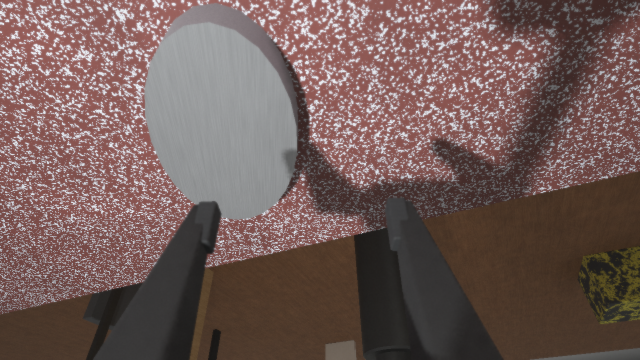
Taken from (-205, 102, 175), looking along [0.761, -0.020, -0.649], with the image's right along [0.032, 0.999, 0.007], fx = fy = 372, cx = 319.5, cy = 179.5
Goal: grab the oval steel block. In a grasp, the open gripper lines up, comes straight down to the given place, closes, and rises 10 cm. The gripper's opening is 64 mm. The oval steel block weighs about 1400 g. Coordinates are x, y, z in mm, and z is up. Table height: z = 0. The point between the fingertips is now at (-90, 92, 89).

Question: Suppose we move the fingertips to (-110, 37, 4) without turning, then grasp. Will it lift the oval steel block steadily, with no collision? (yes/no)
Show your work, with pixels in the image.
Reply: Open fingertips: (127, 46) and (256, 43)
Their height above the table: 4 mm
Way in: a finger hits the oval steel block at (255, 65).
Answer: no

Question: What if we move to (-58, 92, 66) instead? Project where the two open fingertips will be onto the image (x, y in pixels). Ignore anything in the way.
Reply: (241, 206) and (372, 204)

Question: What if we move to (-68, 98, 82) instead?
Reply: (245, 222) and (390, 220)
